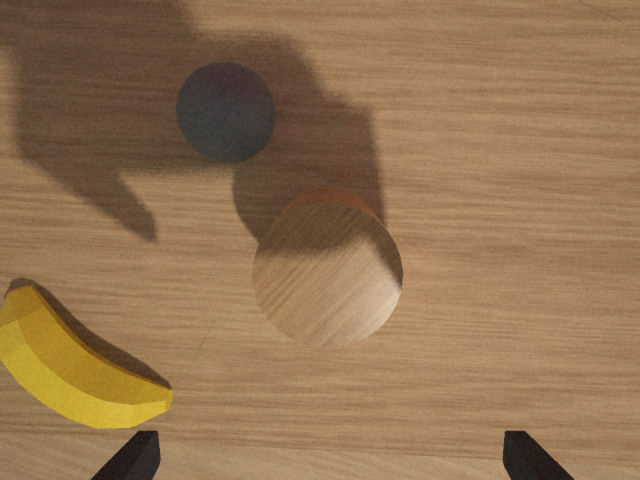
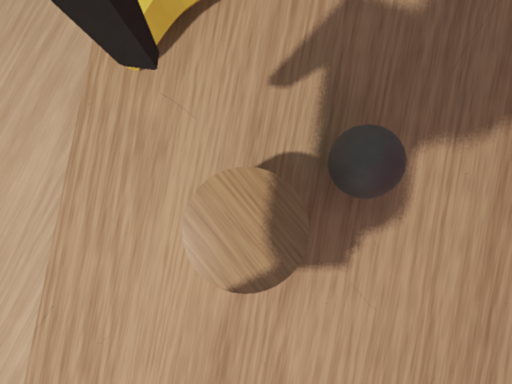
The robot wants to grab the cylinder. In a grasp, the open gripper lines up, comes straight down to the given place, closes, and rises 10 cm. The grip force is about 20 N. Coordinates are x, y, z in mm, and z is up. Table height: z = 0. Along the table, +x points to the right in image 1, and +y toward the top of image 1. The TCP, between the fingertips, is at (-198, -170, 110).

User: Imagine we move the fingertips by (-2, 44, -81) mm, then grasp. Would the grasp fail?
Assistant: No
